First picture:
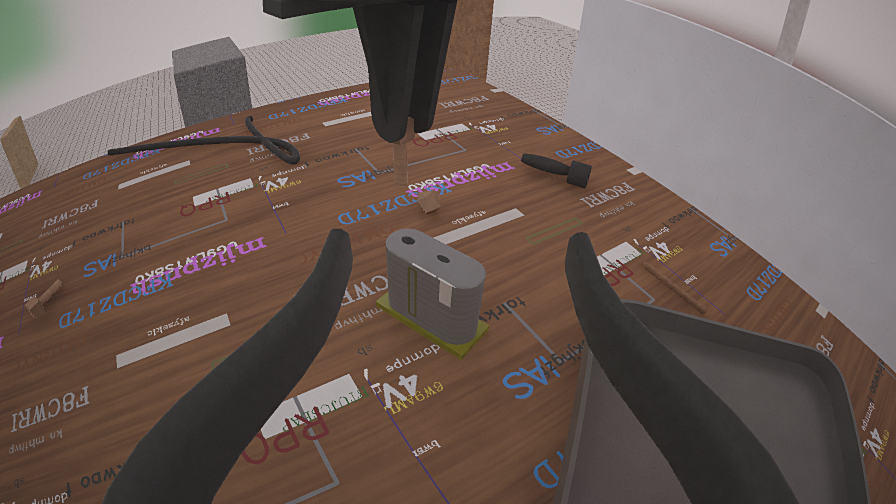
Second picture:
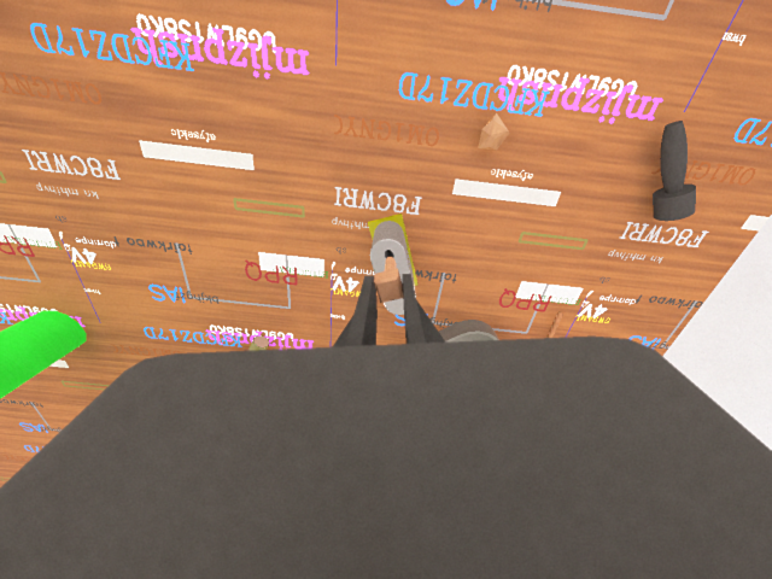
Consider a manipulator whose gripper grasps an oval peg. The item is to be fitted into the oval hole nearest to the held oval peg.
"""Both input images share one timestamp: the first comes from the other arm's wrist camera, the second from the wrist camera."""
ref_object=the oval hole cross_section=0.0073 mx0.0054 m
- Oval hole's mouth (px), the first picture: (408, 240)
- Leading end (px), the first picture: (401, 183)
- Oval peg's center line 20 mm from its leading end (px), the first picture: (399, 144)
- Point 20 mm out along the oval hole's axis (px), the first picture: (408, 206)
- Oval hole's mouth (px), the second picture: (389, 255)
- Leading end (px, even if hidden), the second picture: (390, 263)
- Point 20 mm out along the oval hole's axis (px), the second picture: (388, 269)
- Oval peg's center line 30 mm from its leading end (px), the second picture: (389, 288)
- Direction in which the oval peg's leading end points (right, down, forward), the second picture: [0.04, -0.42, 0.91]
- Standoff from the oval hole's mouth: 28.3 mm
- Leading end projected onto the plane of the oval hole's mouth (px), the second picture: (391, 244)
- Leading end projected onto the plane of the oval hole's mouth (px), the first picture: (401, 231)

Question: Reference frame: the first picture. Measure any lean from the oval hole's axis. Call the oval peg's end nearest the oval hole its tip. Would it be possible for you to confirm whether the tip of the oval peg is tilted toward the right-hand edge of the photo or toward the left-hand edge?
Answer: It is tilted toward the right-hand edge.

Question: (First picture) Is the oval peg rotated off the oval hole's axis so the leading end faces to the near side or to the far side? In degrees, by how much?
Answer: Near side, 2°

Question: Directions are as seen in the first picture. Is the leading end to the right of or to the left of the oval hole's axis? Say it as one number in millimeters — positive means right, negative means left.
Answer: -3.1

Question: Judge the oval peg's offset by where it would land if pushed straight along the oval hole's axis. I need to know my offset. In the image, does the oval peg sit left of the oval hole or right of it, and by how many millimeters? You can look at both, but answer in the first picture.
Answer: Left of it, 3.1 mm

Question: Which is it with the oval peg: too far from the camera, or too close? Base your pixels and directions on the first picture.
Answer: Too far from the camera, 6.6 mm.

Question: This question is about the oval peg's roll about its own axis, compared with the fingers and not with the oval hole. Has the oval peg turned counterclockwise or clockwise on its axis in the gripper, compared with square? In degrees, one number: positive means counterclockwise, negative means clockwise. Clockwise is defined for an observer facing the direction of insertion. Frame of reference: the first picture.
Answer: 11

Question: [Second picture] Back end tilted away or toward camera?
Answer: toward

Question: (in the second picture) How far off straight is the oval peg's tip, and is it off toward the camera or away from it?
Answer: 3°, away from the camera
